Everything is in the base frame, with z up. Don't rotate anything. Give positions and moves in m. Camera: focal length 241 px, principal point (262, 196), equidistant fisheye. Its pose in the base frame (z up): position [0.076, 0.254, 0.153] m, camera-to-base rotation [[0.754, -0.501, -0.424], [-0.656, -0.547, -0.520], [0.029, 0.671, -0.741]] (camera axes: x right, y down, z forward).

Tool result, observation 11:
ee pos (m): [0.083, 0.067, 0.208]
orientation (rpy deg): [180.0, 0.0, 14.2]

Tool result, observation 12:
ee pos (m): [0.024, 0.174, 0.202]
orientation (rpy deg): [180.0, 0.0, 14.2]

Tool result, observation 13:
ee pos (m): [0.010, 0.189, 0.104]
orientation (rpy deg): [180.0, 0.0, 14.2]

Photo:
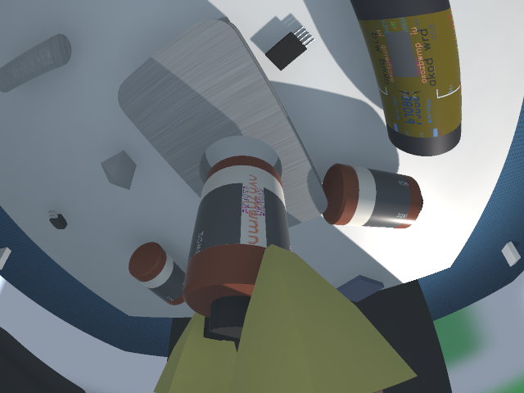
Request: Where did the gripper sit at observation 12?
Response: [0.024, 0.174, 0.202]

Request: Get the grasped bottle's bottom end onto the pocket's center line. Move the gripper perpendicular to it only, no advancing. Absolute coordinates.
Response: [0.010, 0.192, 0.104]
